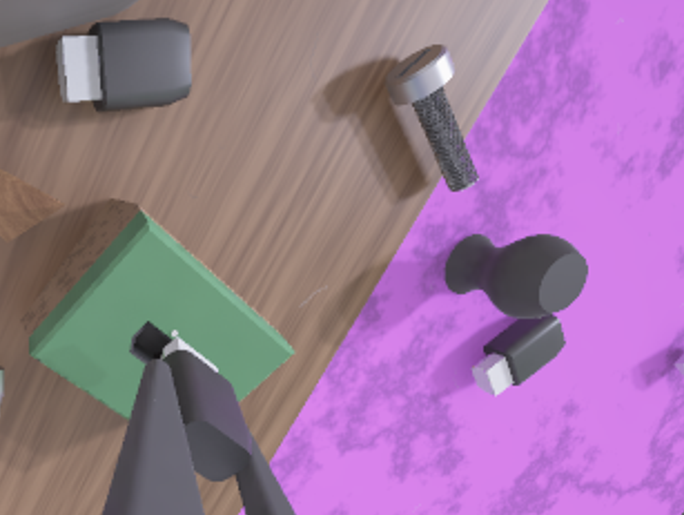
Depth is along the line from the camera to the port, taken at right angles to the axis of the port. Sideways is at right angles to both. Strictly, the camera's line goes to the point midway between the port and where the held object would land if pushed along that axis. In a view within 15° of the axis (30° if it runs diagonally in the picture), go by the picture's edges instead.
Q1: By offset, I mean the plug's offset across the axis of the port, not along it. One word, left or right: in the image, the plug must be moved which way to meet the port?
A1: left

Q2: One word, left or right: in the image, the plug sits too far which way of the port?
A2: right

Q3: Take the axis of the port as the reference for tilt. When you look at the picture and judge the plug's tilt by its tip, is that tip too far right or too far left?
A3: The tip is too far right.
